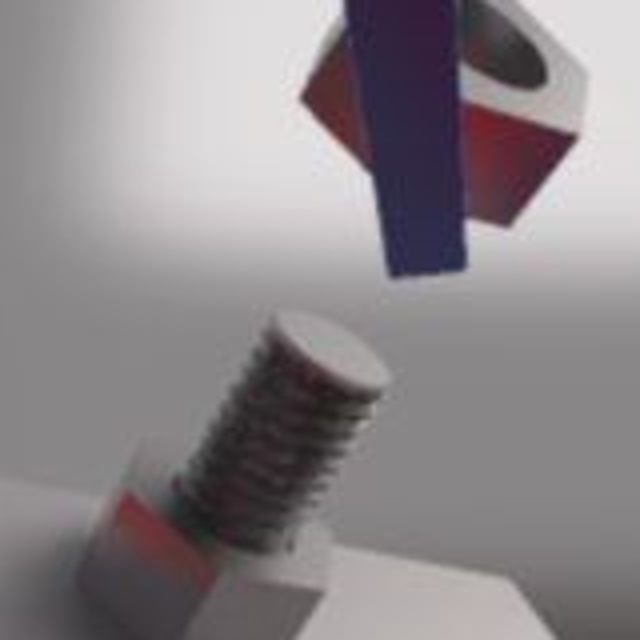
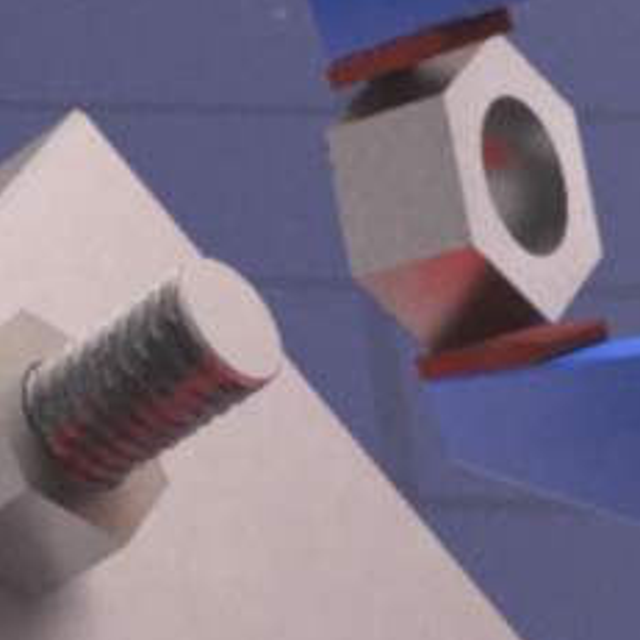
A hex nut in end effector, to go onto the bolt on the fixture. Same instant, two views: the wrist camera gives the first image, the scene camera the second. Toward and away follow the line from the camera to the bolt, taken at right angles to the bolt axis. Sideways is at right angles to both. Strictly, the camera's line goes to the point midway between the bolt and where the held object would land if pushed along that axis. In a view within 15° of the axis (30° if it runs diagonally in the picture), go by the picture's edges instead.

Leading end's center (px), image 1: (413, 134)
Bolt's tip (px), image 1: (334, 347)
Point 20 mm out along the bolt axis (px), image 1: (455, 147)
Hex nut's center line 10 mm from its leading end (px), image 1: (480, 38)
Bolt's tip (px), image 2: (233, 318)
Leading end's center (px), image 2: (404, 211)
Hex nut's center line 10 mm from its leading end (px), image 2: (522, 176)
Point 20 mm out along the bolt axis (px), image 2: (426, 188)
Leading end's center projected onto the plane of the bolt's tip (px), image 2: (215, 338)
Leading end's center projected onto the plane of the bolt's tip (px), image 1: (294, 334)
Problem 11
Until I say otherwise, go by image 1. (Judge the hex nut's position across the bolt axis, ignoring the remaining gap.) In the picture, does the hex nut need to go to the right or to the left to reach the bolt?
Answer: It needs to go to the right.
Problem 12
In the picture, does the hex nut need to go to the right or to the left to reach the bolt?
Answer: It needs to go to the right.
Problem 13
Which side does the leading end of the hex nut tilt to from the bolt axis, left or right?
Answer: Left
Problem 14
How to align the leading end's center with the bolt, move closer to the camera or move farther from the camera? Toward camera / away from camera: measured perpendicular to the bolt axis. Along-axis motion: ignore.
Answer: Farther
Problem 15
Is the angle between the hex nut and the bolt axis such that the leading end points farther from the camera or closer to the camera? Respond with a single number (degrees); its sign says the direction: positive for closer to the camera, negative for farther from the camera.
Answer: -15
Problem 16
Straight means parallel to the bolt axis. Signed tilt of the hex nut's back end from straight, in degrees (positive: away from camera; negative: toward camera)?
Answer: -15°
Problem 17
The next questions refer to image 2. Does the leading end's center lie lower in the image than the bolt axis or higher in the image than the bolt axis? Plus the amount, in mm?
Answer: 0.5 mm lower
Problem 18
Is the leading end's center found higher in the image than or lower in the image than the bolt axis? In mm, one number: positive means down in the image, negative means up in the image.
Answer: 0.5
